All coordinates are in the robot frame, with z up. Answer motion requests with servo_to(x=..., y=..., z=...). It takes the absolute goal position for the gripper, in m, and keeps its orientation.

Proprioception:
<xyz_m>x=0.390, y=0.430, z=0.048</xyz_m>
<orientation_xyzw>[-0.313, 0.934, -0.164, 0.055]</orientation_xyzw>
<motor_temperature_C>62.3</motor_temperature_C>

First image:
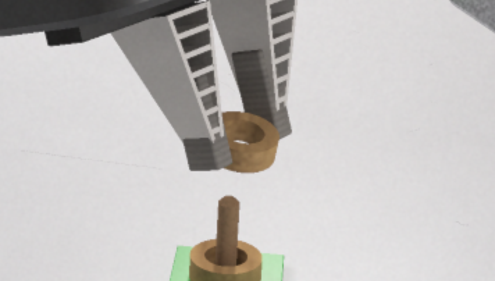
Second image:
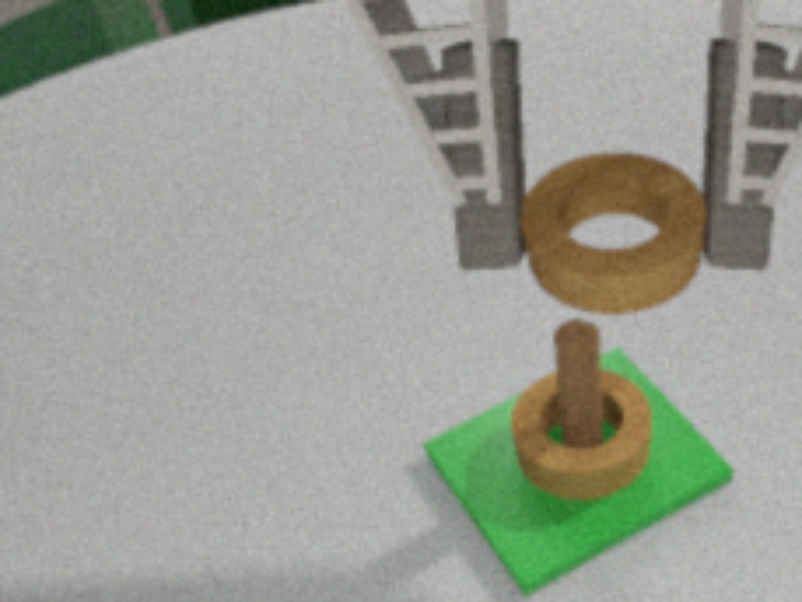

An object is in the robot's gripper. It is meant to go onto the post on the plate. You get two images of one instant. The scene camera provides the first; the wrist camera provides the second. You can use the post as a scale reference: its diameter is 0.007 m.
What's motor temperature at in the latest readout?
62.3 C

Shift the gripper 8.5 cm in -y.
servo_to(x=0.390, y=0.345, z=0.048)

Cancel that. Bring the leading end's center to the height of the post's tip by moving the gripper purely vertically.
servo_to(x=0.390, y=0.430, z=0.034)
